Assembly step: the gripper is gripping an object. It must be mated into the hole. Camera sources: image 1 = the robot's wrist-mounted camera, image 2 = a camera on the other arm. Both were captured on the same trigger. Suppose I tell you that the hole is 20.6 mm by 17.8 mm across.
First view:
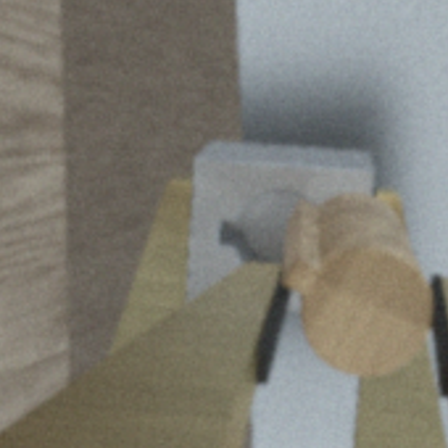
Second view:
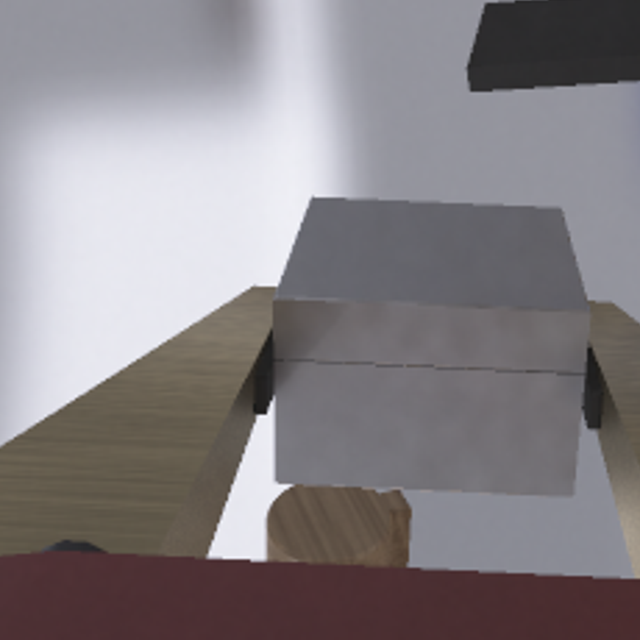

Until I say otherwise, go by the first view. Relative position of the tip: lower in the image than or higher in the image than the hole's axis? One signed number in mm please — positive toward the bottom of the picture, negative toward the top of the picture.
-4.0

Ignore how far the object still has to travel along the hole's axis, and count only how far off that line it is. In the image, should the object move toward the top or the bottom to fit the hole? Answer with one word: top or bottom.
bottom

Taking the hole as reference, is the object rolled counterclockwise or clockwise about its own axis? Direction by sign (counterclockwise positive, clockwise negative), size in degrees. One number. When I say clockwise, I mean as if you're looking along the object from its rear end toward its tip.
-26

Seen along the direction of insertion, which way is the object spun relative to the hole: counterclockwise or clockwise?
It's spun clockwise.

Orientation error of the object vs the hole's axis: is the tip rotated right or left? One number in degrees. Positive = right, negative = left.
-1

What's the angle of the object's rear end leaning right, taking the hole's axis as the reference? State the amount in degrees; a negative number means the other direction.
+1
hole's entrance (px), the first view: [280, 238]
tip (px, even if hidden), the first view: [353, 242]
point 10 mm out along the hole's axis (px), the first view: [277, 251]
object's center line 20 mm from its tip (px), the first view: [360, 276]
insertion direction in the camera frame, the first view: [-0.05, -0.07, 1.00]
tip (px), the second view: [329, 515]
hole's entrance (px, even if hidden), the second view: [426, 417]
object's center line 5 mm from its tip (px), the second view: [328, 545]
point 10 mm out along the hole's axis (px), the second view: [424, 483]
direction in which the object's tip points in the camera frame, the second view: [0.06, -0.96, -0.28]
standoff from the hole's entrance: 19.9 mm
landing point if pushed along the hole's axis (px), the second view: [330, 390]
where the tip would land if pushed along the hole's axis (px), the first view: [349, 216]
